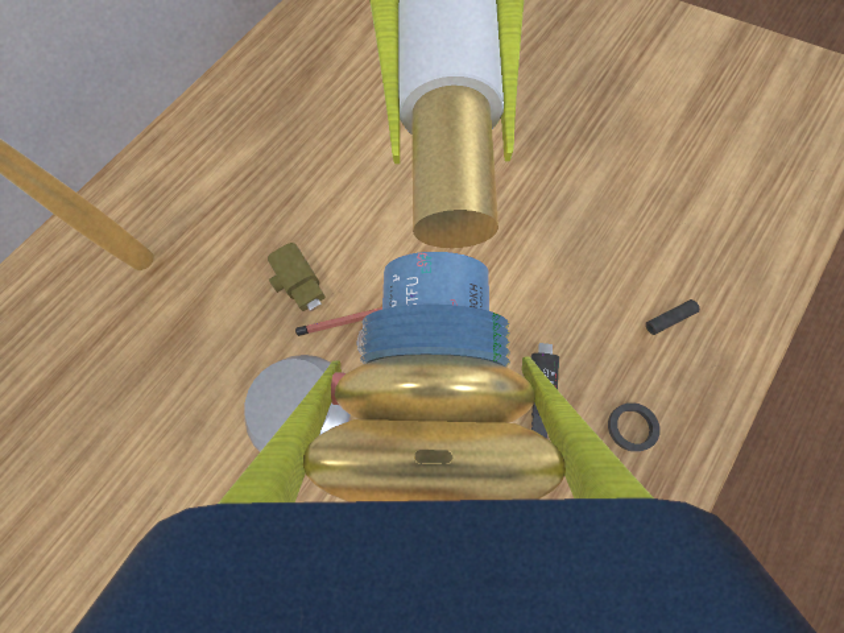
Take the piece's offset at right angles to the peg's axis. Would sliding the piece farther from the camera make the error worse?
Yes

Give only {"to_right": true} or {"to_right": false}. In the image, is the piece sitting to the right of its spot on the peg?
{"to_right": false}

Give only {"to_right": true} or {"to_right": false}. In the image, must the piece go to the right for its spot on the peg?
{"to_right": true}

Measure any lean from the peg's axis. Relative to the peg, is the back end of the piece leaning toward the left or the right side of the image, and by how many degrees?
Toward the left side, 2 degrees

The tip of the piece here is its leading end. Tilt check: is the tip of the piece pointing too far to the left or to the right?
right
